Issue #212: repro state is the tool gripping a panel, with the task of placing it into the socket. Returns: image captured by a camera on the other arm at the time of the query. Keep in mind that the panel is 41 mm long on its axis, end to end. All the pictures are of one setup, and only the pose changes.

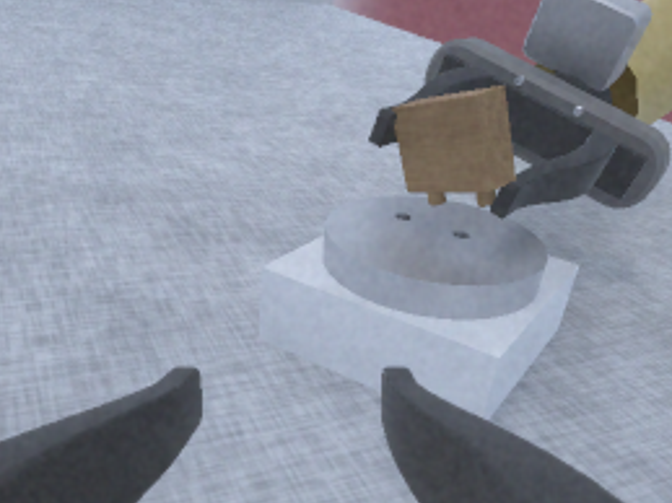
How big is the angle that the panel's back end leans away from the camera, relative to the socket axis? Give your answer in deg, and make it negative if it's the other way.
5
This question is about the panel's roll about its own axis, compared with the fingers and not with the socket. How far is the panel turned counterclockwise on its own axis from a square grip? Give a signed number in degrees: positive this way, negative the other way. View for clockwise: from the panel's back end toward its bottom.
-19
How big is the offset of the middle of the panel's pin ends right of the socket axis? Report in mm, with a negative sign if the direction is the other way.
10.1

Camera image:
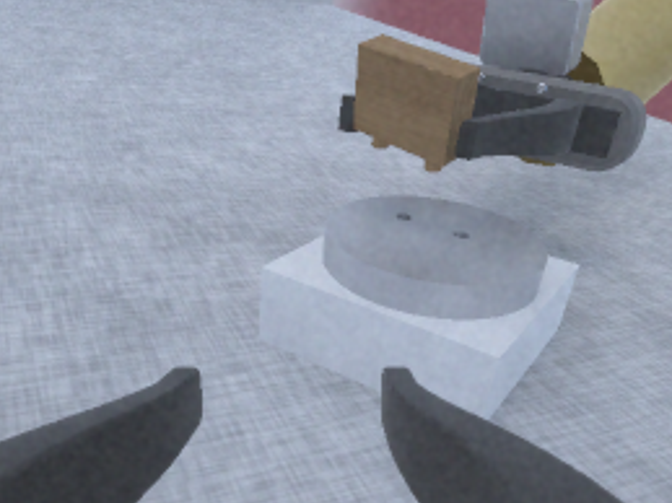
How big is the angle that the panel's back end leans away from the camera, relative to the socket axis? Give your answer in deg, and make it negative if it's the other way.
-12
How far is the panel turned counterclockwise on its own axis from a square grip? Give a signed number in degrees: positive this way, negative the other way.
-9
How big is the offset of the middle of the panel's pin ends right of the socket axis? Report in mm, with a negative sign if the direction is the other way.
-15.8

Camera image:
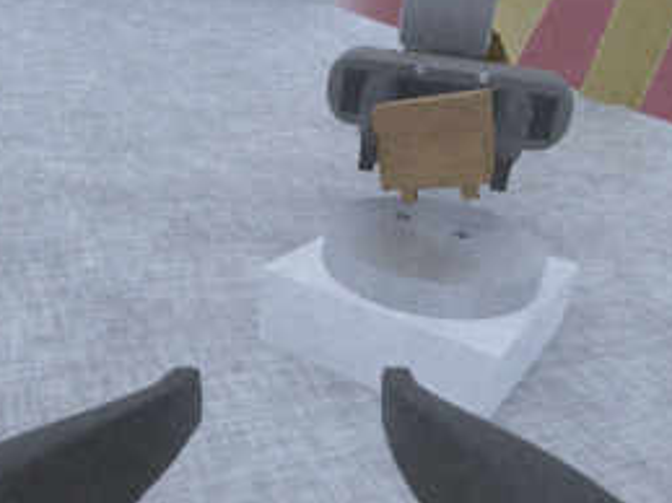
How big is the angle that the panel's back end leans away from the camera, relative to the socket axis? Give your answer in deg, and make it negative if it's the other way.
5
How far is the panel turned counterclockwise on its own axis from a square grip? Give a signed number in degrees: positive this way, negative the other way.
-21
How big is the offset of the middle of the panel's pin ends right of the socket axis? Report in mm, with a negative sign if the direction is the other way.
1.2

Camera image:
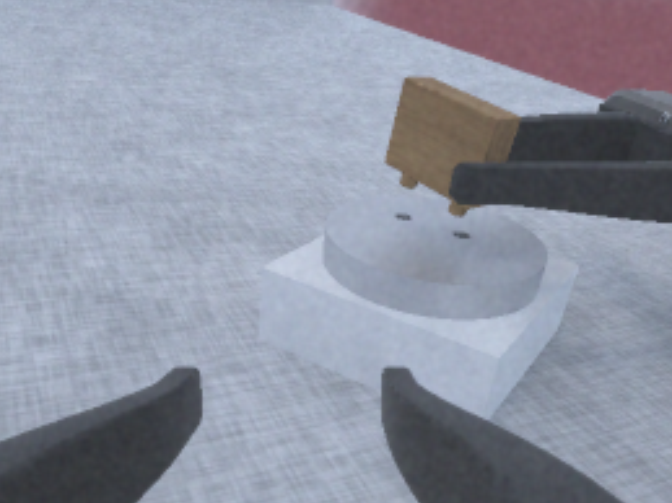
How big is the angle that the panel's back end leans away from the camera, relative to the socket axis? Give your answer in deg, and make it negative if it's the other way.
-2
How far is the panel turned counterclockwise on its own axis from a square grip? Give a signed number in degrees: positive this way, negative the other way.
26
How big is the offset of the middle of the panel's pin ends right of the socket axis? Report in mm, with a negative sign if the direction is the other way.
-2.3

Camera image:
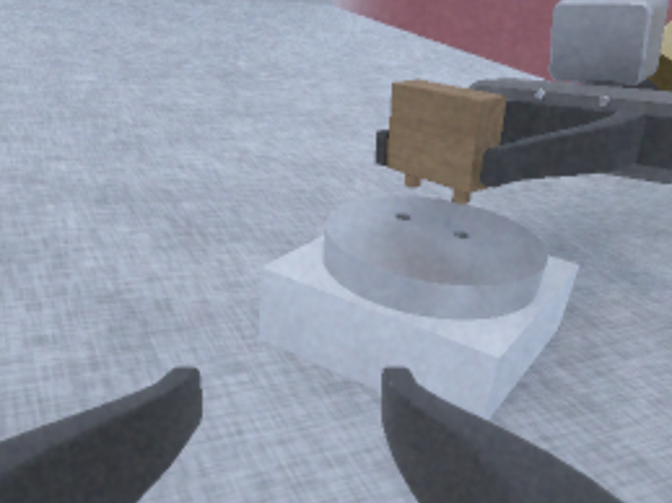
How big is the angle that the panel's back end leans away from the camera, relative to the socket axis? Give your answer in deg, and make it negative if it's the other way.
1
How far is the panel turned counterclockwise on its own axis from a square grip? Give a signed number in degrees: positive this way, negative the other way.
-8
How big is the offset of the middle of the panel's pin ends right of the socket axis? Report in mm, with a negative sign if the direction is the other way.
-0.9

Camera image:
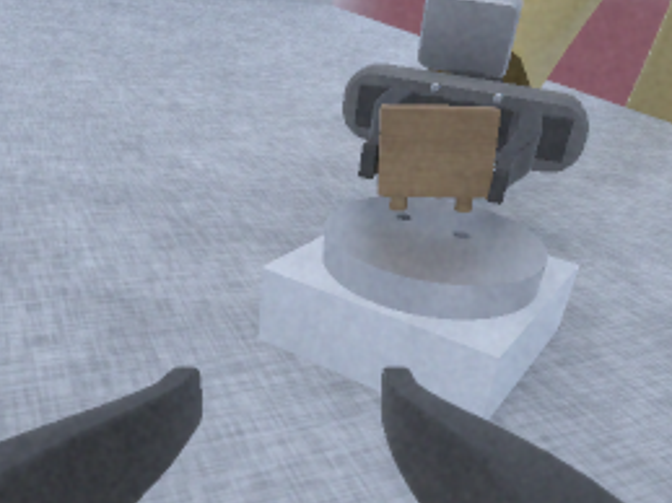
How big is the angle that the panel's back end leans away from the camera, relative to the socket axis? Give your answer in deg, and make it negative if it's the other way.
7
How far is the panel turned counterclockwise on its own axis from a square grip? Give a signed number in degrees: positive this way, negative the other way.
12
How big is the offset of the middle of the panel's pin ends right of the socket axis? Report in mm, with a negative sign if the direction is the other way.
-1.9

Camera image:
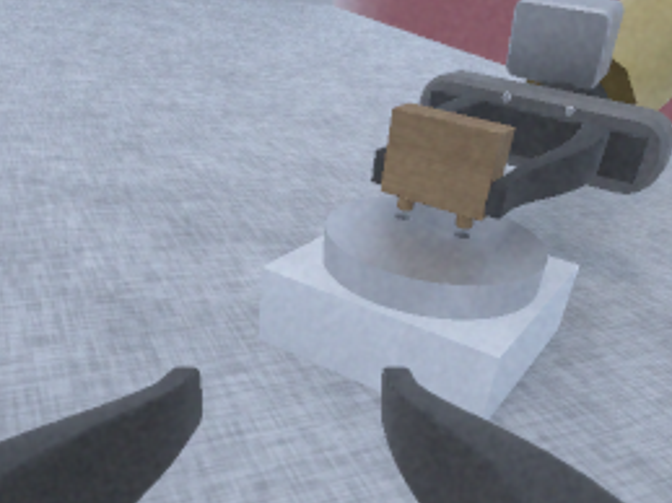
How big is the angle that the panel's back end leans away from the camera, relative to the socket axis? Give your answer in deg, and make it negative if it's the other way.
0
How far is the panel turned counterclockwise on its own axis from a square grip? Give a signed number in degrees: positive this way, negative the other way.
0
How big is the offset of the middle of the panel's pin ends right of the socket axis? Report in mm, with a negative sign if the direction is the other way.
0.0
